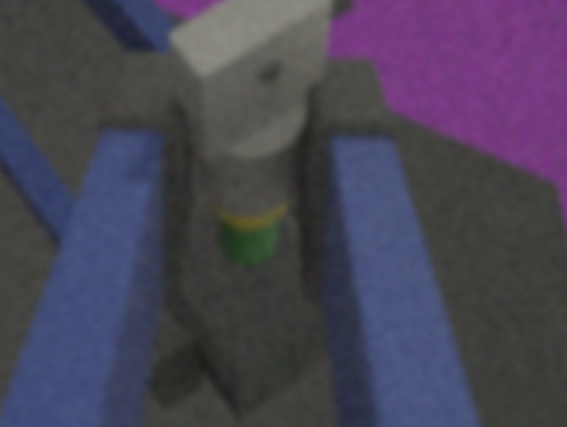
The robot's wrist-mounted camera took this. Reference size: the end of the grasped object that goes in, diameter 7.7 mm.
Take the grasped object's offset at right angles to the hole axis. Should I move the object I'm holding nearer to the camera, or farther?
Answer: I should move it farther.
